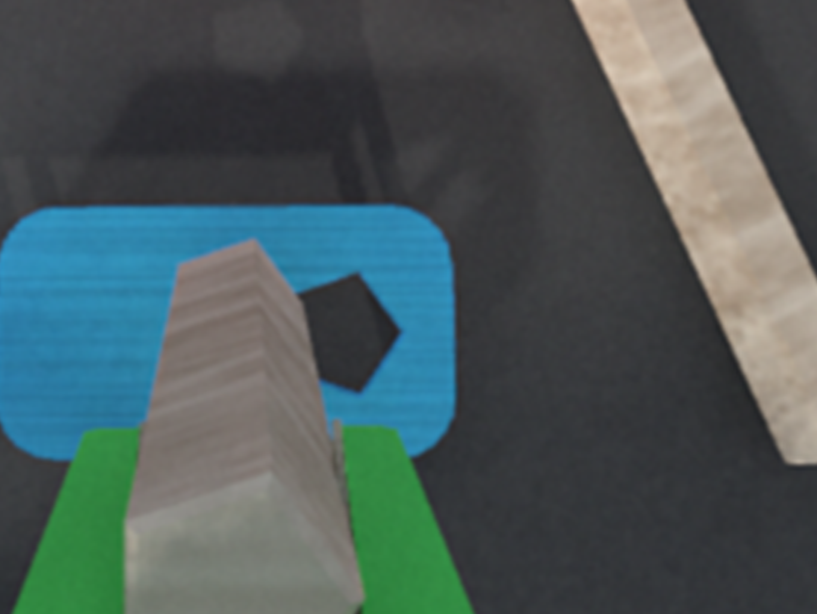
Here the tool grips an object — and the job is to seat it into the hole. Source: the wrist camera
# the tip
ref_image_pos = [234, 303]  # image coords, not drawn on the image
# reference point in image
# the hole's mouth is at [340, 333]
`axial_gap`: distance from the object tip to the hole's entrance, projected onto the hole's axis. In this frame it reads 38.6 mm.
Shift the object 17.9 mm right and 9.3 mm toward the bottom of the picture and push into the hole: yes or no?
No. Swing the object's rear end 6° toward the top of the picture, pivoting on its tip. Then make that move, and slide it straight in.

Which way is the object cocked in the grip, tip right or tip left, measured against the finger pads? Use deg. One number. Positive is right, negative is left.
0

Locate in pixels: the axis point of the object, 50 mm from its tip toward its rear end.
[233, 398]

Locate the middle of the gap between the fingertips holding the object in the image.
[240, 453]

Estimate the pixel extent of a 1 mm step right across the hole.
5.7

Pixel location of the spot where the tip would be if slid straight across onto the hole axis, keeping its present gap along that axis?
[354, 368]

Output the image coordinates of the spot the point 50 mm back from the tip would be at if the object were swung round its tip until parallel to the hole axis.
[225, 352]

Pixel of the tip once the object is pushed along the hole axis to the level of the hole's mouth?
[238, 278]
